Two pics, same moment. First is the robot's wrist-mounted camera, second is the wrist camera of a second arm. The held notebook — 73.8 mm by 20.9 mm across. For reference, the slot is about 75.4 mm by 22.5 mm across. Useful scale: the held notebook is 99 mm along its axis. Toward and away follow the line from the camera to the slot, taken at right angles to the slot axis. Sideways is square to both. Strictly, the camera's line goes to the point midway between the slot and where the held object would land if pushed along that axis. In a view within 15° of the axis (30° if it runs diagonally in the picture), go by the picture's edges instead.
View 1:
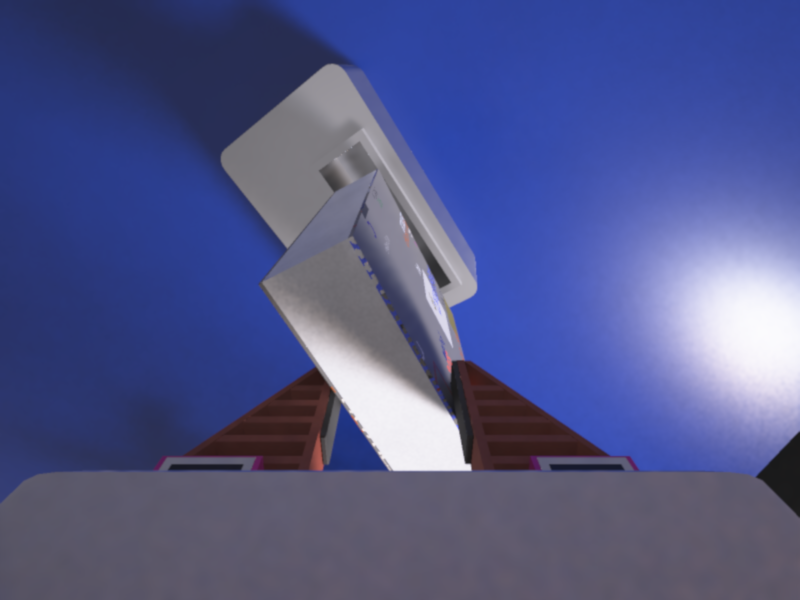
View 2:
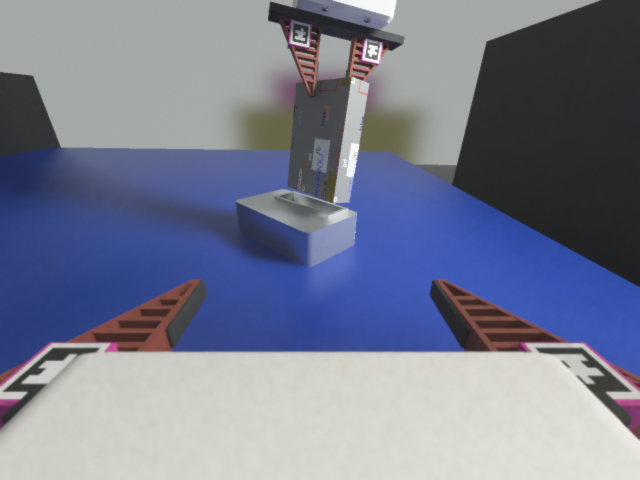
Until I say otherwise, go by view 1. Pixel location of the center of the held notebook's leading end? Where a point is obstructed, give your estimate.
[397, 257]
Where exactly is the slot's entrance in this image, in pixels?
[388, 229]
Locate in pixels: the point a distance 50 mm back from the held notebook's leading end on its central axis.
[396, 306]
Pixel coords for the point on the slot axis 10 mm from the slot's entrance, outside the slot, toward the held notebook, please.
[384, 237]
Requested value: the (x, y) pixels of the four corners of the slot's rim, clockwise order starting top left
[318, 170], [359, 141], [451, 282], [412, 302]
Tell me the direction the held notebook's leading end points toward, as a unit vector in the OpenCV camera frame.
[0.00, -0.42, 0.91]
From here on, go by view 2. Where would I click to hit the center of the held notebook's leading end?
[316, 194]
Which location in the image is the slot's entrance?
[309, 201]
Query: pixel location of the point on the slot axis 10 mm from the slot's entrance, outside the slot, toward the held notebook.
[309, 192]
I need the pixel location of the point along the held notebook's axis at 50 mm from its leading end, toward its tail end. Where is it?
[322, 141]
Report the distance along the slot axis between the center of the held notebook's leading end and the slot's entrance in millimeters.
11 mm
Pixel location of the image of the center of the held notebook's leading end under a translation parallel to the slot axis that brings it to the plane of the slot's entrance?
[316, 204]
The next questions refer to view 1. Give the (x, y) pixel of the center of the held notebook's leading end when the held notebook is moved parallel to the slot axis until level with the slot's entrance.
[400, 248]
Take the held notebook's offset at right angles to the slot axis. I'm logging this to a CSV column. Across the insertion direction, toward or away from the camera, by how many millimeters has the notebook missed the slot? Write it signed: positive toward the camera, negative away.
-6
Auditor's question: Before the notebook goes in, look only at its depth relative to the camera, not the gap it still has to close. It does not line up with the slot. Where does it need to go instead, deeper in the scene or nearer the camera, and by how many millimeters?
Nearer the camera, 6 mm
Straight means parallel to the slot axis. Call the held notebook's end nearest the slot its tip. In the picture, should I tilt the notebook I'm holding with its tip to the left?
No
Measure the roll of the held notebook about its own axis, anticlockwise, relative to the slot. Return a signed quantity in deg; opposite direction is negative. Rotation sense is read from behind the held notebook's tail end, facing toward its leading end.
-6
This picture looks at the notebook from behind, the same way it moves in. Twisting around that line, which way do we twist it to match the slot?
Counterclockwise.
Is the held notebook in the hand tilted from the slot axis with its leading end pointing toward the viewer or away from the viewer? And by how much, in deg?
away, 7°
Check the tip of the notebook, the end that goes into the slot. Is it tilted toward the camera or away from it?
Away from it
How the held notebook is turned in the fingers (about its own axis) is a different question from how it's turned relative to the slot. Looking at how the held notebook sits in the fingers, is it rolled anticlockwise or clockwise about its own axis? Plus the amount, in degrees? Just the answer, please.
anticlockwise, 27°
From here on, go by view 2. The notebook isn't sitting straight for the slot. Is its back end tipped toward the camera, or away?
Away
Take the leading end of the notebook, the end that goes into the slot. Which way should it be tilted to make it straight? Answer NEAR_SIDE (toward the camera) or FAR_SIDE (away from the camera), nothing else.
FAR_SIDE
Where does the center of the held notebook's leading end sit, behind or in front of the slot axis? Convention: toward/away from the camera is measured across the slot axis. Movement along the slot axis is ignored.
in front
